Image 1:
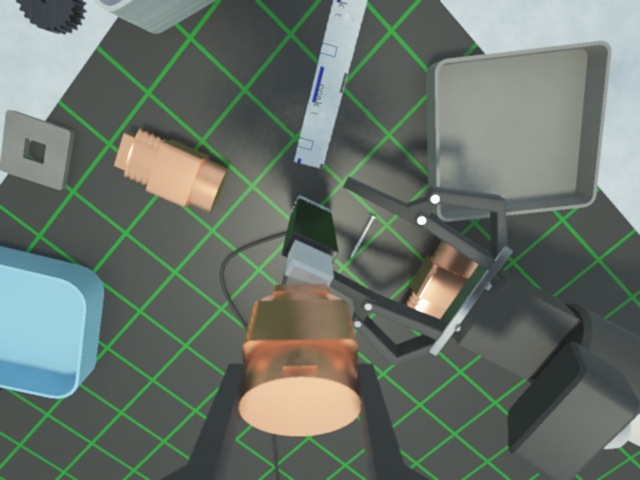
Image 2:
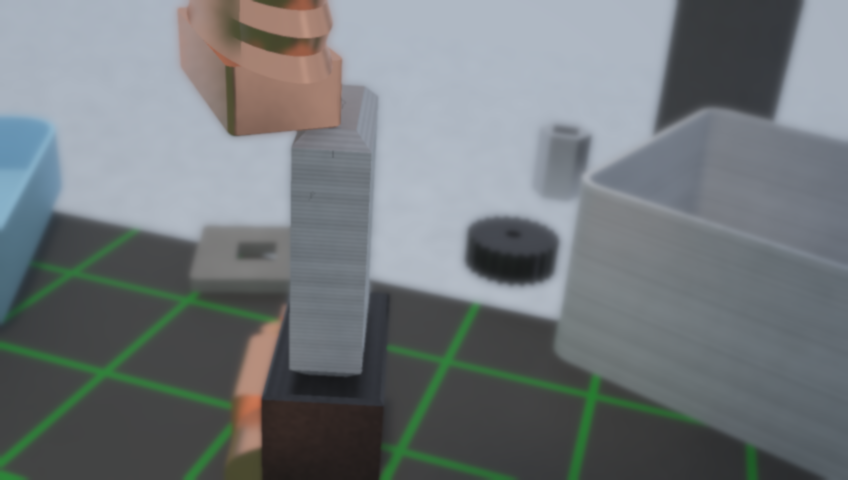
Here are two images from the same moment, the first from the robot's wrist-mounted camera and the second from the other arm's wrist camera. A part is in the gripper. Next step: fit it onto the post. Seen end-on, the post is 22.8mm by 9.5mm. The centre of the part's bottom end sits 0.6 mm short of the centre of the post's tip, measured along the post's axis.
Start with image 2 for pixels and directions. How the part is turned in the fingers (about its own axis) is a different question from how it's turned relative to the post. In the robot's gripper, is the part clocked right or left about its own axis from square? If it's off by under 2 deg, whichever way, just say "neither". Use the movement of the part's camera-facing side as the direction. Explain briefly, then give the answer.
Across its leading end, its midline runs from [201, 99] to [306, 91]
Square in the fingers, that would run from [201, 99] to [306, 91]
So it's rolled about 0°
So: neither
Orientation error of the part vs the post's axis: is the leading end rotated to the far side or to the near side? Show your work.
If it were straight, the part would be seen about 73° from end-on
It's seen about 71° from end-on
Its tail end leans 73 - 71 = 2° to the near side, so its leading end points to the far side
So: far side
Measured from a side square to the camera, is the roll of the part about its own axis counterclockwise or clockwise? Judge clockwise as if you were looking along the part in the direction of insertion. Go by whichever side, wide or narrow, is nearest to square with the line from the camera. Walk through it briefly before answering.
Across its leading end, its midline runs from [201, 99] to [306, 91]
Square to the camera, that would run from [200, 94] to [309, 96]
So it's rolled about 16° counterclockwise
So: counterclockwise
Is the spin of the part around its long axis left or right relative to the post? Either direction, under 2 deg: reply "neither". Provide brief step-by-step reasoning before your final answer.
Across its leading end, its midline runs from [201, 99] to [306, 91]
Matched to the post, that would run from [201, 91] to [308, 99]
So it's rolled about 26° right
So: right
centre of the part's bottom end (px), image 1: [301, 296]
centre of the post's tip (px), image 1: [309, 277]
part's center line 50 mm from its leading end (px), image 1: [300, 354]
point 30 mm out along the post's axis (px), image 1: [308, 305]
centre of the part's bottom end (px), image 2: [255, 95]
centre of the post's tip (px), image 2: [339, 104]
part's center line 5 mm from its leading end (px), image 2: [254, 56]
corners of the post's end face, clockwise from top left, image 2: [325, 82], [365, 85], [356, 130], [309, 127]
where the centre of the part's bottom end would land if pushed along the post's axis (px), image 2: [255, 100]
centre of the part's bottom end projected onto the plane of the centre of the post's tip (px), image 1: [301, 295]
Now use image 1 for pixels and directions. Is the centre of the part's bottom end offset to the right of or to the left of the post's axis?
left
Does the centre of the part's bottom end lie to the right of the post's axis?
no
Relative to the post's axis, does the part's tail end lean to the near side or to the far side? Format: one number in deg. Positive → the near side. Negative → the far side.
-1
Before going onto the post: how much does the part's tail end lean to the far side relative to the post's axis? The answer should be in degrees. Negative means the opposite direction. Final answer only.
1
